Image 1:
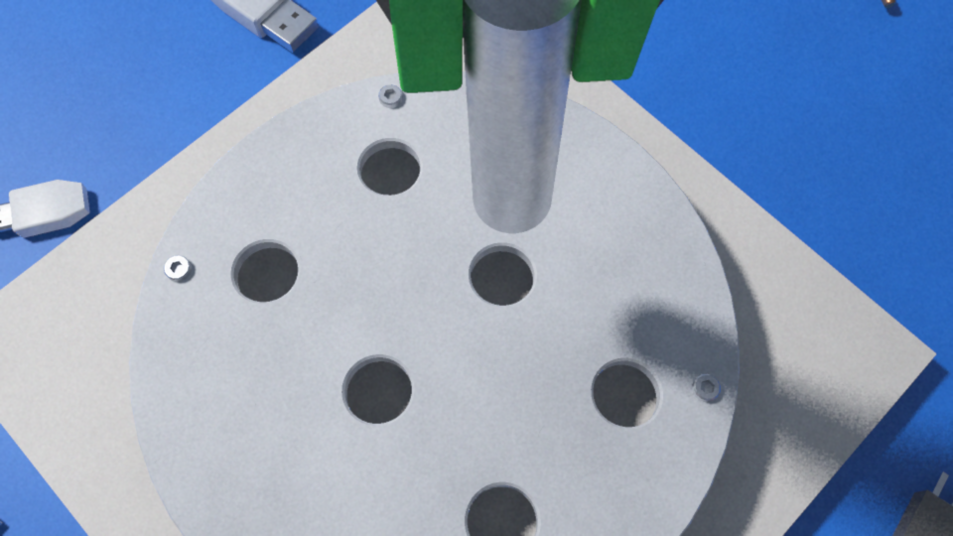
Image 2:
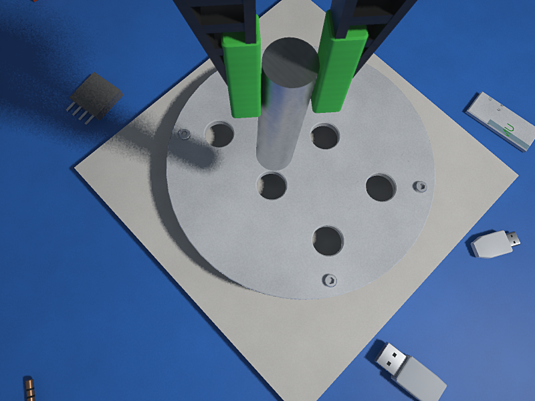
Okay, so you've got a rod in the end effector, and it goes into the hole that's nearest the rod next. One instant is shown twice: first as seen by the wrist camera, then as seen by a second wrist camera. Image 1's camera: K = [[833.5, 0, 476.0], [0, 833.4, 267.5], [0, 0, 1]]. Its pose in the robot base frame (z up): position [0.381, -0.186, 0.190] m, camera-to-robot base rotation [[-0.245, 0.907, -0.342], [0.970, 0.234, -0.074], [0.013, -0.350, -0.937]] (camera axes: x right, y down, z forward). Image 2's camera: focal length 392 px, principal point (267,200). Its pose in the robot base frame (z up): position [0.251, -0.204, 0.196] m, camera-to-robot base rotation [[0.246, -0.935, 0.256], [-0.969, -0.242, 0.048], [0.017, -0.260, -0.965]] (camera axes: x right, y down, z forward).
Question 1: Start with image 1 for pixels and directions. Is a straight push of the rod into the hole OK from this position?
Yes. It's lined up and straight, so push it straight in.
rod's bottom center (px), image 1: (512,197)
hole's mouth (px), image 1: (502,274)
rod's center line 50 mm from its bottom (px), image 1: (519,40)
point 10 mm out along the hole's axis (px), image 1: (504,259)
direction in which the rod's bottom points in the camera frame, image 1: [0.02, 0.35, 0.94]
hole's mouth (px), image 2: (271,185)
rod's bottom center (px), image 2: (274,153)
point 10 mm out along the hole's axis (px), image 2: (272,179)
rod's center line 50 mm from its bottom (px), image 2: (286,88)
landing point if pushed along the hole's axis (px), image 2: (271,184)
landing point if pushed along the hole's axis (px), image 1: (502,274)
